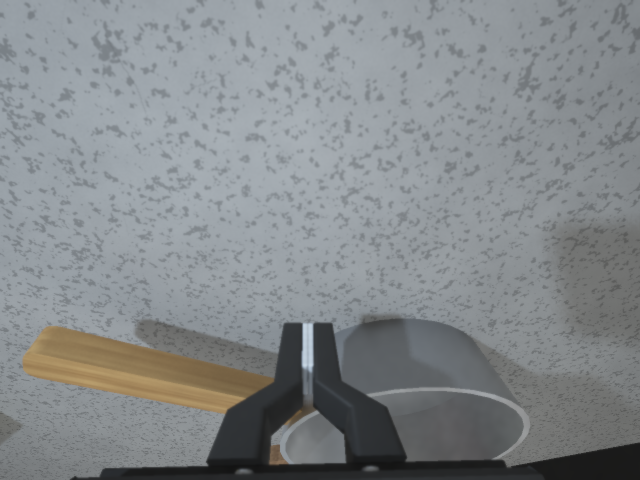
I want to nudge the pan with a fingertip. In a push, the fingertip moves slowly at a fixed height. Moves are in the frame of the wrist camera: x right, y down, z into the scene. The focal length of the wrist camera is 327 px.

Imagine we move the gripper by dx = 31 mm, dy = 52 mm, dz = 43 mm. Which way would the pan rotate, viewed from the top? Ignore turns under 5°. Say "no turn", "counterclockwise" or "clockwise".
no turn

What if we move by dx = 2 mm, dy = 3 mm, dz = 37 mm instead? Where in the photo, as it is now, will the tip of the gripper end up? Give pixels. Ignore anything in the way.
(315, 322)

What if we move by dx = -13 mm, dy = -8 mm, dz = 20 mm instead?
(282, 309)

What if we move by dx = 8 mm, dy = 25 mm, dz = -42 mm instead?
(327, 462)

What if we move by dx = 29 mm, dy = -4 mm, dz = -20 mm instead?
(383, 343)

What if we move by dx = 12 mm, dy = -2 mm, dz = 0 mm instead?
(335, 333)

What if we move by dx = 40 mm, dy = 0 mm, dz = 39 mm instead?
(383, 317)

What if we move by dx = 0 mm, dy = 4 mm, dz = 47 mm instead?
(311, 321)
